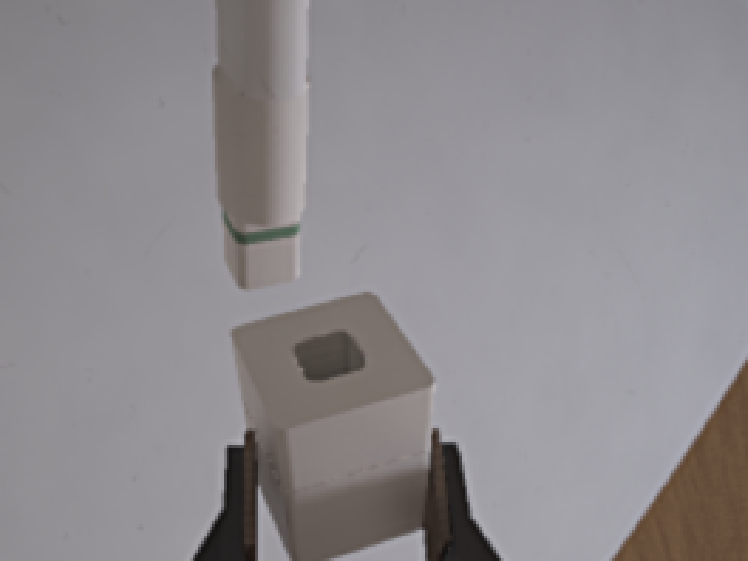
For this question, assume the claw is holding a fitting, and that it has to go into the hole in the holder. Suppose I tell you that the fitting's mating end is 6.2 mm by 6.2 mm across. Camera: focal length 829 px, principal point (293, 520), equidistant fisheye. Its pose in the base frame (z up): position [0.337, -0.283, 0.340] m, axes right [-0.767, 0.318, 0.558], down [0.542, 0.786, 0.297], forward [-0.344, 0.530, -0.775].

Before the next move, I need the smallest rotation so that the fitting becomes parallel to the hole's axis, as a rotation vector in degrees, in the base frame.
[3, 2, 4]
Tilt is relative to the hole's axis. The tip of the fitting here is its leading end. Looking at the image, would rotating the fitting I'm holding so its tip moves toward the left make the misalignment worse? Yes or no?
Yes
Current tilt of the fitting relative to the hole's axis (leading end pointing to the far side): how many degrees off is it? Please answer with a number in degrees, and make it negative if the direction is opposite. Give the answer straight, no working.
0
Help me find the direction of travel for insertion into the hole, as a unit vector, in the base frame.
[0.00, 0.92, -0.39]
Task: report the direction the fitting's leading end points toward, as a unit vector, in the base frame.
[0.08, 0.90, -0.43]
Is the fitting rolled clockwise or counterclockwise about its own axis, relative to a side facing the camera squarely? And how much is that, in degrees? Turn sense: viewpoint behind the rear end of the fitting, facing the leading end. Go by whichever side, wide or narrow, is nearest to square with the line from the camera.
17 degrees counterclockwise
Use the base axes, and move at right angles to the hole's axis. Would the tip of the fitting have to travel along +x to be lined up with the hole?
No
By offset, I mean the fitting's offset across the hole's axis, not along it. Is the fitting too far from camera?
Yes
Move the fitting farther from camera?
No
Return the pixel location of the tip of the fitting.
(261, 269)
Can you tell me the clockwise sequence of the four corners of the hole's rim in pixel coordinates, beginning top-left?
(288, 343), (346, 327), (371, 365), (309, 383)
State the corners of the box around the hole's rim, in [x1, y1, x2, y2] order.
[288, 327, 371, 383]
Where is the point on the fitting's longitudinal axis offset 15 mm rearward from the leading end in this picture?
(260, 132)
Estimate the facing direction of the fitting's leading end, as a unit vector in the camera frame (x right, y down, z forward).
[-0.02, 0.62, 0.79]
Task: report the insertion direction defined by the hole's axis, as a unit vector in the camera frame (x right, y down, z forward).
[0.08, 0.61, 0.79]
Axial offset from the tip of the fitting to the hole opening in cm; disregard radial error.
0.97 cm
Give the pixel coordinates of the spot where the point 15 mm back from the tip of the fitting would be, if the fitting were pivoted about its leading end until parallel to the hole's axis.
(244, 134)
